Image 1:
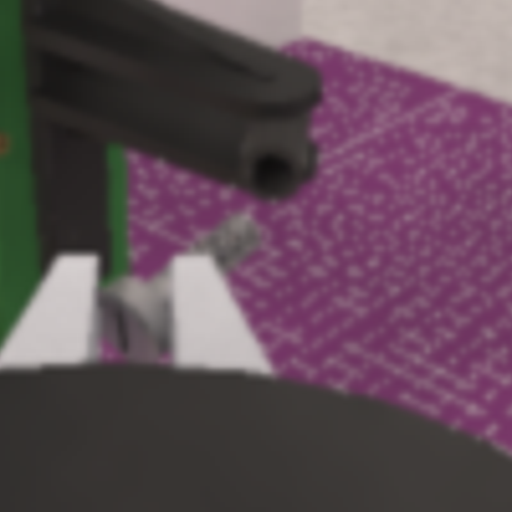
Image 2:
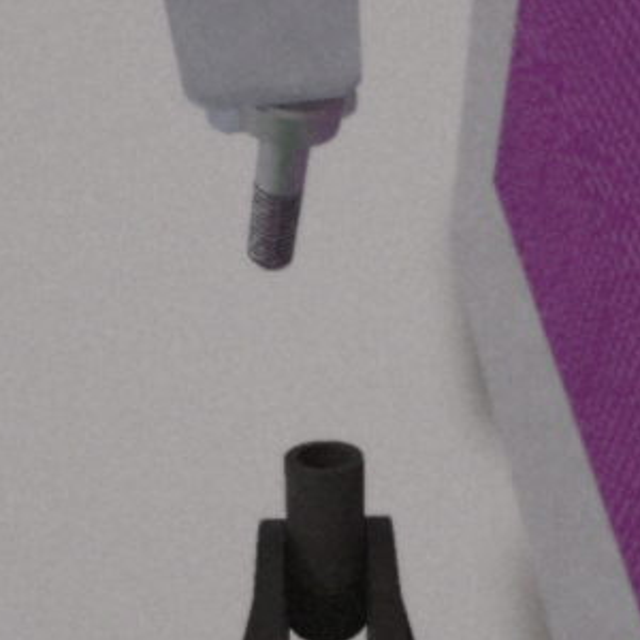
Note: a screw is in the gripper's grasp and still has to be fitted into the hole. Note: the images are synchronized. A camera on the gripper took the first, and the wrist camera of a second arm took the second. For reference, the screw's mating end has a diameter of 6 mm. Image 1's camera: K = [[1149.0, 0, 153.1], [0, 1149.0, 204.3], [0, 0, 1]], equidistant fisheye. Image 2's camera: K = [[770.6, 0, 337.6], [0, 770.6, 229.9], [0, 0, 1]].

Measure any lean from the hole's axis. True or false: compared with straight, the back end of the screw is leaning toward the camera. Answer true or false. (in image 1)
false
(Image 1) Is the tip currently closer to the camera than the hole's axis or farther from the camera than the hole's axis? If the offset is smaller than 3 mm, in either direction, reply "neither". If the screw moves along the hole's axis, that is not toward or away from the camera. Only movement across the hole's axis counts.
closer
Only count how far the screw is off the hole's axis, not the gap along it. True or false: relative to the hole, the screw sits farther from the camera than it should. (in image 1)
False
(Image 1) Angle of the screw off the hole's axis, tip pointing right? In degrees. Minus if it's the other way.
+31
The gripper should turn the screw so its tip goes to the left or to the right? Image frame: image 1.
So the tip goes to the left.
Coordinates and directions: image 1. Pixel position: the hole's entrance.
(271, 174)
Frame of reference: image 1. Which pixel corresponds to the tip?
(246, 230)
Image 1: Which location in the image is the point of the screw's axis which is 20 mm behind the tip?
(147, 311)
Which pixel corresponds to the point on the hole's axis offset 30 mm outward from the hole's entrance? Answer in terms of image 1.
(251, 279)
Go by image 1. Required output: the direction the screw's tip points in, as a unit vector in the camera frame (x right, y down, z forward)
[0.68, -0.51, 0.53]
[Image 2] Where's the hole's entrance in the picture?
(324, 456)
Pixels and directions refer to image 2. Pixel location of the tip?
(269, 256)
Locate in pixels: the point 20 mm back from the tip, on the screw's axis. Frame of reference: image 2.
(287, 122)
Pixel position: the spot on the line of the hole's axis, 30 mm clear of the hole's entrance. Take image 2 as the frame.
(318, 230)
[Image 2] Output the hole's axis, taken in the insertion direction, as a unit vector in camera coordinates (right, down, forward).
[0.02, 0.99, 0.14]
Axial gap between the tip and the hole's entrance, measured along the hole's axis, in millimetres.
27.1 mm
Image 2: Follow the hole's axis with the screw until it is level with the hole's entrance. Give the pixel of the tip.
(276, 461)
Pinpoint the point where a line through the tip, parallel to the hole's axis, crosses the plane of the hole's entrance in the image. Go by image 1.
(265, 139)
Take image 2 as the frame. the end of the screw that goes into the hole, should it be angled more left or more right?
right
